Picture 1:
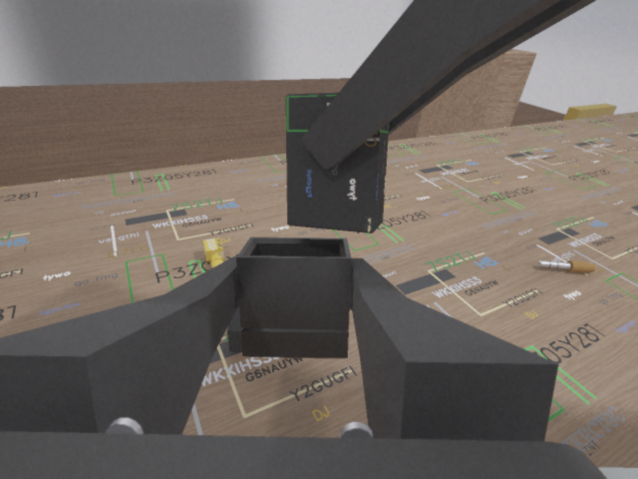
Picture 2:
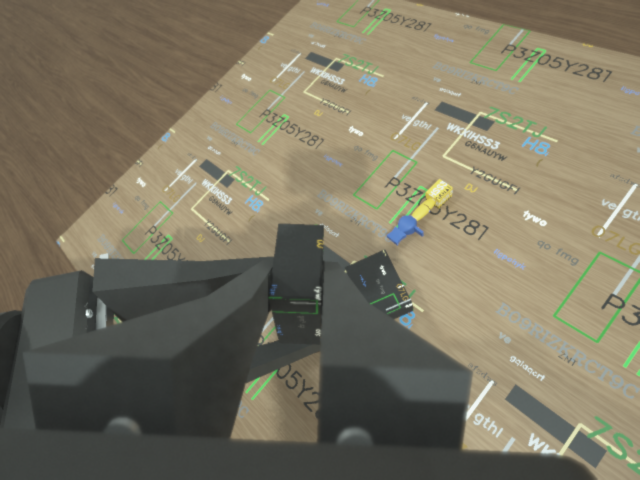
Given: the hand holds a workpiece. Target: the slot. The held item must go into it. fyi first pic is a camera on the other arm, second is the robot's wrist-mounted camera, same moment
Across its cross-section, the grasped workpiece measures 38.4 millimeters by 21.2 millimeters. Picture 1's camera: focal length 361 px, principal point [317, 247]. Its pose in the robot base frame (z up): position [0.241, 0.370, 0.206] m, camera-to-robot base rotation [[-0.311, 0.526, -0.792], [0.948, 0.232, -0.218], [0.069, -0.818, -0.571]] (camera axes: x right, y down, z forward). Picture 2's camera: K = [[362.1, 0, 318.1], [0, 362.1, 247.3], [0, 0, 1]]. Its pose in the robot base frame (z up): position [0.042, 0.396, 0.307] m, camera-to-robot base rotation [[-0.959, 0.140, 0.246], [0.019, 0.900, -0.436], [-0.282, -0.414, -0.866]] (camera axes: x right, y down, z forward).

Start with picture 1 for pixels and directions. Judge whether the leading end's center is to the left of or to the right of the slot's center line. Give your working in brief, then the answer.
Leading end at [336, 224], slot at [296, 246]
Gap along the axis ≈ 10.1 mm
Pushed straight in, it lands at [335, 246]
Its miss has a component of 39.0 px to the right
Scale that way ≈ 2.19 px/mm
Offset = 39.0 / 2.19 = 17.8 mm
=> Right
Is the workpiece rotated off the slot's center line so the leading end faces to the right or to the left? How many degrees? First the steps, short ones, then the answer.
Leading end at [336, 224]
20 mm back along its center line: [337, 179]
If it were straight, that would be at [337, 179]
The difference has a component of 0.2 px to the right
At about 2.31 px/mm, that's 0.2 / 2.31 = 0.1 mm
Its tail end leans asin(0.1 / 20) = 0° that way
=> 0 deg
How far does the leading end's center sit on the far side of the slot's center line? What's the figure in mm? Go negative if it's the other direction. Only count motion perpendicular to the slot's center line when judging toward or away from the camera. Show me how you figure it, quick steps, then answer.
Picture 1: leading end at [336, 224], slot at [296, 246]
Picture 2: leading end at [302, 310], slot at [293, 292]
Let g be the gap along the axis, d the offset away from picture 1's camera, and s the offset to the right in picture 1
s ≈ 17.8 mm
In picture 1 it looks 9.7 mm out along the axis: 0.95 g + 0.3 d - 0.02 s = 9.7
In picture 2 it looks 3.1 mm across the axis (right is positive): 0.99 d + 0.12 s = 3.1
Solving: g = 10.3 mm, d = 1.0 mm
=> 1.0
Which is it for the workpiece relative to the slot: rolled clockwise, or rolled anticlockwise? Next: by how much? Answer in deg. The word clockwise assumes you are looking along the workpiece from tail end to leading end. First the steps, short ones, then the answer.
Across its leading end, its midline runs from [298, 221] to [376, 228]
Matched to the slot, that would run from [295, 224] to [376, 225]
So it's rolled about 19° clockwise
=> Clockwise, 19 deg
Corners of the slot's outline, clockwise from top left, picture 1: [257, 239], [339, 240], [341, 255], [247, 254]
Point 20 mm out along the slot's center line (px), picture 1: [296, 203]
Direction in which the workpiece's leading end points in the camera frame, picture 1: [-0.01, 0.96, 0.28]
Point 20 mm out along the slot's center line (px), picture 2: [290, 275]
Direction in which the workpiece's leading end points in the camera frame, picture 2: [0.00, 0.57, 0.82]
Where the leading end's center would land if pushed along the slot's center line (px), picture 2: [303, 318]
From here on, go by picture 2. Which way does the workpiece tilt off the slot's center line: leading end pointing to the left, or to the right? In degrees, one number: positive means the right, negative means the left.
-1
